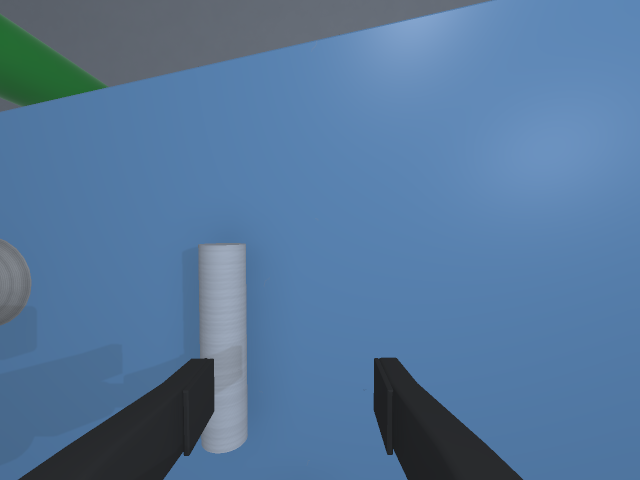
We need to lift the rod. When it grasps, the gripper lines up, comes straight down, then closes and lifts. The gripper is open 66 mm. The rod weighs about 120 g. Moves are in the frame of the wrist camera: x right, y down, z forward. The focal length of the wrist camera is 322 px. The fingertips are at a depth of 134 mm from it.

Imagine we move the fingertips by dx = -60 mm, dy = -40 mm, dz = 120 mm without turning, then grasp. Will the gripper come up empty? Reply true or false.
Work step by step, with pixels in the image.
Open fingertips: (188, 264) and (272, 264)
Their height above the table: 8 mm
Way in: clear.
The fingers overlap it by 27 mm from their tips.
Width at the pads: 34 mm
Once gripped, the pads press on it head-on.
Weight: about 120 g
Center of mass: (223, 342), 58 mm horizontally from the middle of where it's gripped
The pads can hold that.
Answer: false
